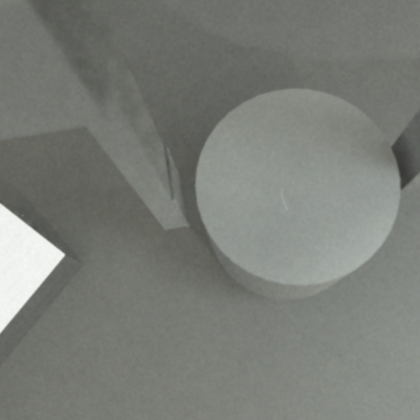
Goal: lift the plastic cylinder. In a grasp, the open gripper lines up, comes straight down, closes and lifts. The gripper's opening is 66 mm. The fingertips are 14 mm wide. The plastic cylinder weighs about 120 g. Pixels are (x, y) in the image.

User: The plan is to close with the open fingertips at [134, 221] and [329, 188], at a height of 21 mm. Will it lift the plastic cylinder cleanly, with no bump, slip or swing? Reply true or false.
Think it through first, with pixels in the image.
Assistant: Way in: a finger hits the plastic cylinder at [340, 135].
Answer: false
